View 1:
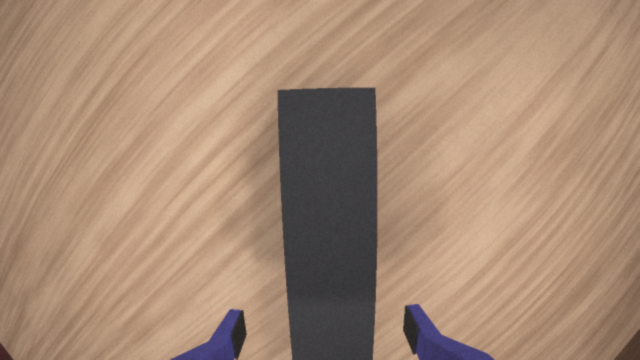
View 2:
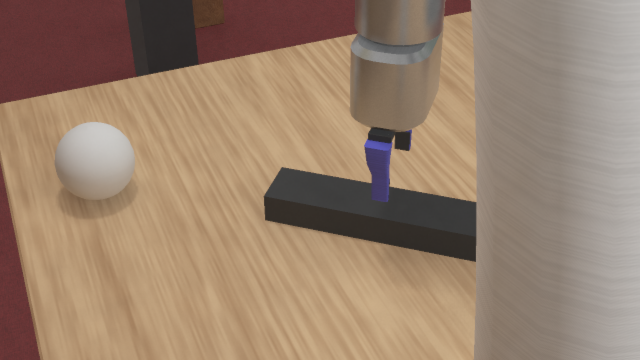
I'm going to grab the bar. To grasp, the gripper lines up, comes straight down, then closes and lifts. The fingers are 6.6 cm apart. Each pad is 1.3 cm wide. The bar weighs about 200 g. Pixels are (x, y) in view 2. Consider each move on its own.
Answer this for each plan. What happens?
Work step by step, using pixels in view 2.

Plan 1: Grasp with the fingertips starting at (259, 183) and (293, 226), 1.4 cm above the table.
Way in: clear.
The fingers overlap it by 1.2 cm from their tips.
They meet a corner or a slope.
That's too steep for friction to hold.
Answer: It slips out as the fingers close.

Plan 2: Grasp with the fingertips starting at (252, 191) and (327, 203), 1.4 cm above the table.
Way in: a finger hits the bar at (329, 188).
Answer: A finger hits the bar on the way in.
